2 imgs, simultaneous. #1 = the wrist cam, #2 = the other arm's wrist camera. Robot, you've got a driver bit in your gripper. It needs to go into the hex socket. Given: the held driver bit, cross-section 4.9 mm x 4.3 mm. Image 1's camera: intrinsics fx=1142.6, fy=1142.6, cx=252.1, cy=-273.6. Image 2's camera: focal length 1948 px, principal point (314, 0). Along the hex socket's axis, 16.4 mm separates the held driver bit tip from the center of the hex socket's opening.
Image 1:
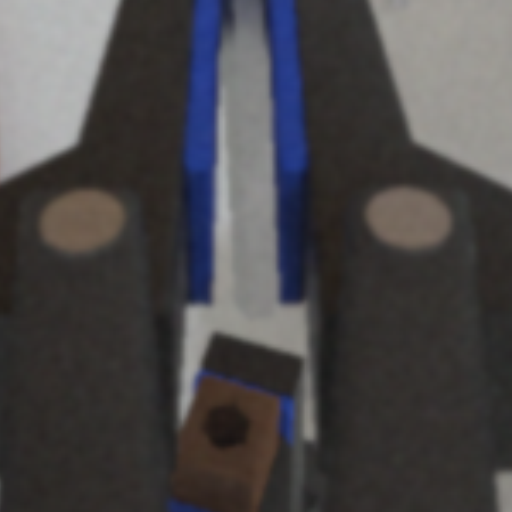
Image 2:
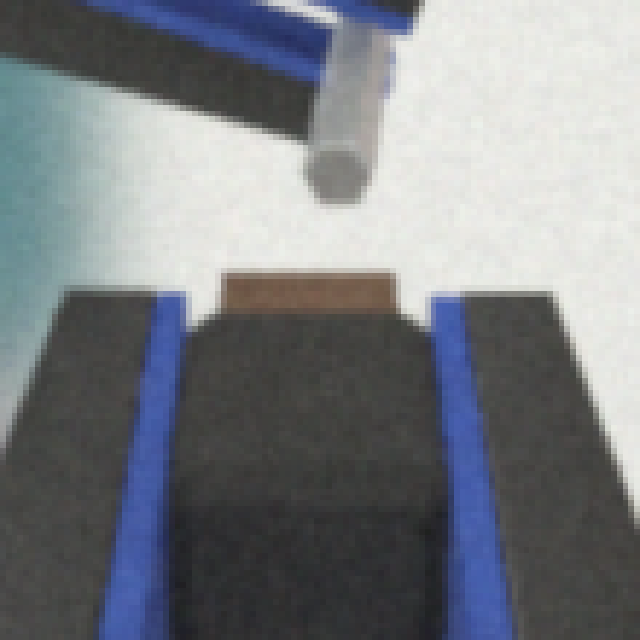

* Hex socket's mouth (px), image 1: (226, 423)
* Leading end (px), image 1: (259, 304)
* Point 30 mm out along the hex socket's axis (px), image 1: (226, 206)
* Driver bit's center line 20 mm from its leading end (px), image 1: (251, 135)
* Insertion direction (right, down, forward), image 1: [-0.01, 0.92, 0.39]
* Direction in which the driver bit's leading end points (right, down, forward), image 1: [0.04, 0.95, 0.30]
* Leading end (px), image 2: (337, 176)
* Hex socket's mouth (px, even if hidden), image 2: (308, 338)
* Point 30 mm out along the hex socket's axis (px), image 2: (310, 136)
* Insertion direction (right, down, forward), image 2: [0.00, 0.32, -0.95]
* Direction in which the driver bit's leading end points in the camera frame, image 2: [-0.07, 0.24, -0.97]
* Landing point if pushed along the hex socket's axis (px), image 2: (340, 293)
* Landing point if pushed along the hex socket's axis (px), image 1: (257, 416)
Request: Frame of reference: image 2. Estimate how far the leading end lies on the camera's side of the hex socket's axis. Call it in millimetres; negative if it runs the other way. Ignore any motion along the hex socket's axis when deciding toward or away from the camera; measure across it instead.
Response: 3
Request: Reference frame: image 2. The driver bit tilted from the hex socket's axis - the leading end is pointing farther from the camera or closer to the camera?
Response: Closer
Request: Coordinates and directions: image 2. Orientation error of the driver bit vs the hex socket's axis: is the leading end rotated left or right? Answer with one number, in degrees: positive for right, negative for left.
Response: -4
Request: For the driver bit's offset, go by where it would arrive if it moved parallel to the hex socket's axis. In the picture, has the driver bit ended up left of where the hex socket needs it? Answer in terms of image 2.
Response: No
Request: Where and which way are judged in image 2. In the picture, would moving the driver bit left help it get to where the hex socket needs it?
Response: Yes
